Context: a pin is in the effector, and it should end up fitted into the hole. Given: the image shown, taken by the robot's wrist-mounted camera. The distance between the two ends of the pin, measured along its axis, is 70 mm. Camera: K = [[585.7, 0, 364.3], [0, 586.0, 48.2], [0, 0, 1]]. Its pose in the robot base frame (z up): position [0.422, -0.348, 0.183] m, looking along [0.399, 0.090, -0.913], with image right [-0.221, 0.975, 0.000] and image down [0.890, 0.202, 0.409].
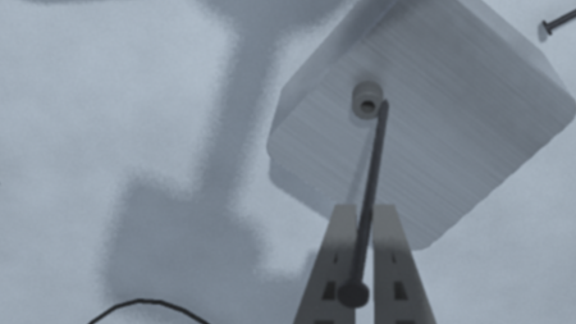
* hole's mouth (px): (367, 106)
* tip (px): (386, 98)
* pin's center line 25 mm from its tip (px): (377, 149)
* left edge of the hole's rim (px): (360, 107)
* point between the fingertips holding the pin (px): (364, 215)
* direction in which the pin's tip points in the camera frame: [0.11, -0.40, 0.91]
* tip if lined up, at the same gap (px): (367, 108)
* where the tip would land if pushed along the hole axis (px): (385, 96)

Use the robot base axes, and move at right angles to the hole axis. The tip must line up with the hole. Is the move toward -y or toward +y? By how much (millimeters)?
4 mm -y

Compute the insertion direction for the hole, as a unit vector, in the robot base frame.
[0.00, 0.00, -1.00]

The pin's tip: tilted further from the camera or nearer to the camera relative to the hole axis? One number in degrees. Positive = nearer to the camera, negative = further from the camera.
-1

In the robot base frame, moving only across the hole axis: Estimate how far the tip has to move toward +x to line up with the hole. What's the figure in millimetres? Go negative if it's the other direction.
4

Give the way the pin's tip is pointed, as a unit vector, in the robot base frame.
[-0.01, 0.11, -0.99]

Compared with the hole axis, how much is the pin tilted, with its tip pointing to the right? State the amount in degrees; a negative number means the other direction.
6

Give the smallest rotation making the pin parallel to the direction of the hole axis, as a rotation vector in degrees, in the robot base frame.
[-6, -1, 0]

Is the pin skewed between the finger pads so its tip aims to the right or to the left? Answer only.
right

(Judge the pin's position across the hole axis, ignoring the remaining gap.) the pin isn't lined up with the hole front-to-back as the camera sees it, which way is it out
forward, toward the camera

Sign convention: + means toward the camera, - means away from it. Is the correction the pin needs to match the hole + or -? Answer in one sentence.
The correction is -.

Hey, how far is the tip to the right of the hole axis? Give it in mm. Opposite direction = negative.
5
